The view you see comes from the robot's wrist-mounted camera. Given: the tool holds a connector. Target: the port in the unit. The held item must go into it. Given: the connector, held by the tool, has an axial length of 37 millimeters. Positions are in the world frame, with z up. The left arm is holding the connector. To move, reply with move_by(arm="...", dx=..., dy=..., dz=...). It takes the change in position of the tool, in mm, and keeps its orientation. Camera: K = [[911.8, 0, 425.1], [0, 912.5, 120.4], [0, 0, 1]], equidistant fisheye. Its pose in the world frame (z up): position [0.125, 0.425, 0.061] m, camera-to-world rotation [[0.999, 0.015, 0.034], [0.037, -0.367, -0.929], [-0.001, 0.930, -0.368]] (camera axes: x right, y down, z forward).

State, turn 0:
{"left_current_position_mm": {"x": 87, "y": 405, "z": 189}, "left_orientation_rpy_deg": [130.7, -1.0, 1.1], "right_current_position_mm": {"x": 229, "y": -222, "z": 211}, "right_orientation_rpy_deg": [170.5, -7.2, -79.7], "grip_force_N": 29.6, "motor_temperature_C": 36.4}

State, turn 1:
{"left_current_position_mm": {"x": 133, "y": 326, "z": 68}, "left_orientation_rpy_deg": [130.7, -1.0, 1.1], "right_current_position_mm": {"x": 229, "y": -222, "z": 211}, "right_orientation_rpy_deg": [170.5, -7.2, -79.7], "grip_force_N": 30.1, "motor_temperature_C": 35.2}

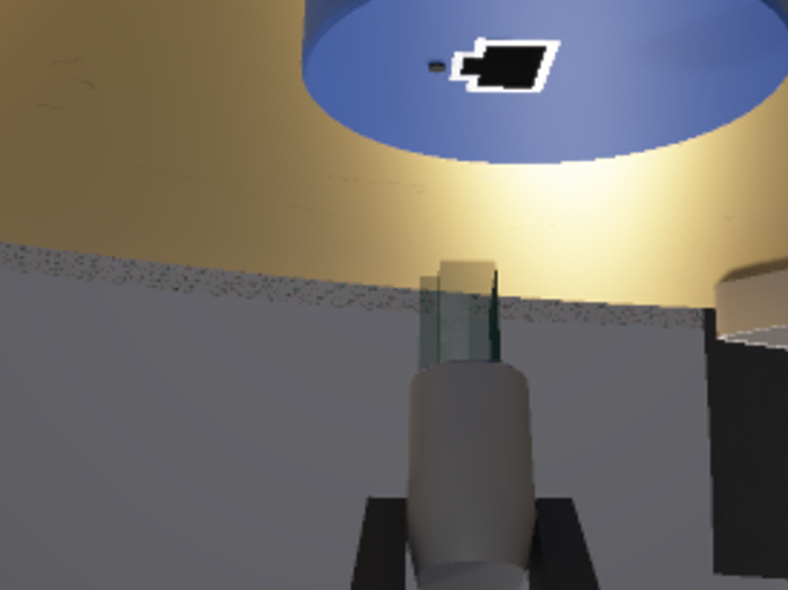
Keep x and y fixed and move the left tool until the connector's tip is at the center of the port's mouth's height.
move_by(arm="left", dx=0, dy=0, dz=-23)
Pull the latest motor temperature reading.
35.2 C
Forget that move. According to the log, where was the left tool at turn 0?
{"x": 87, "y": 405, "z": 189}
